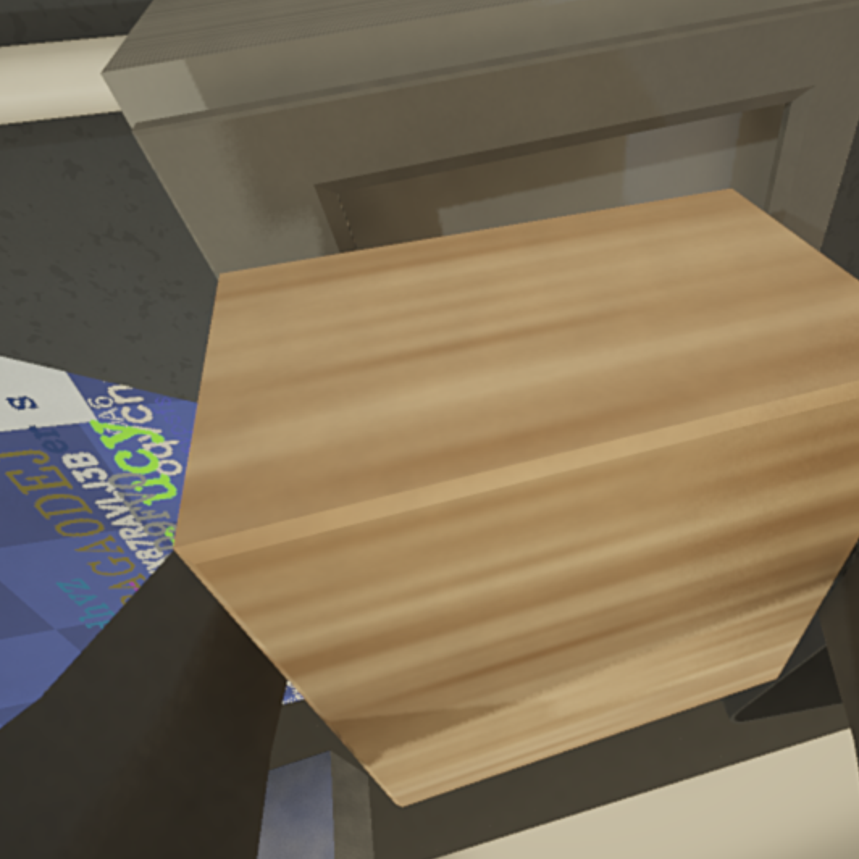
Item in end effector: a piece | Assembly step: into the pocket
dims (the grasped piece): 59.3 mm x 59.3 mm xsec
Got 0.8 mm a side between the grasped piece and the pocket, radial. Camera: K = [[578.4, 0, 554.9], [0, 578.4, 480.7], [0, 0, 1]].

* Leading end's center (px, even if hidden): (516, 420)
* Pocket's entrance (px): (587, 345)
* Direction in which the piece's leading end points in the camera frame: [-0.30, -0.69, 0.65]
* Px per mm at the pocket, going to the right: 6.0
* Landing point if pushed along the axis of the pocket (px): (498, 372)
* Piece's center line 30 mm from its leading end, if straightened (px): (575, 586)

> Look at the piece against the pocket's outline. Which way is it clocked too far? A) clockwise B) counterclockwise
A

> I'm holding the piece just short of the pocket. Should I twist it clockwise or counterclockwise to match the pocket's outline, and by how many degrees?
Counterclockwise, 3 degrees.

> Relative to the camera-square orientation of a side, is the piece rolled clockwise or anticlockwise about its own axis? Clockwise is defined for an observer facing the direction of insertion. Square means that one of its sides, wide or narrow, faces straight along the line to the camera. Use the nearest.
Clockwise

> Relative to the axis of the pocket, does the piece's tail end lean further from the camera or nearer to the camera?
Nearer

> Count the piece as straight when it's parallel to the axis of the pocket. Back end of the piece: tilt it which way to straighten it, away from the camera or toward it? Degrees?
Away from the camera, 2°

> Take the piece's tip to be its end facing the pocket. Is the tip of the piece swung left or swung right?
It's swung left.

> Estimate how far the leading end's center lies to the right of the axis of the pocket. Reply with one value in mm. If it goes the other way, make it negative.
-15.1

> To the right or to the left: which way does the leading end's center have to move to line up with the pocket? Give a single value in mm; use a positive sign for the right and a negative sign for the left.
15.1
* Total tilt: 3 degrees
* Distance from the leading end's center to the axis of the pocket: 15.4 mm
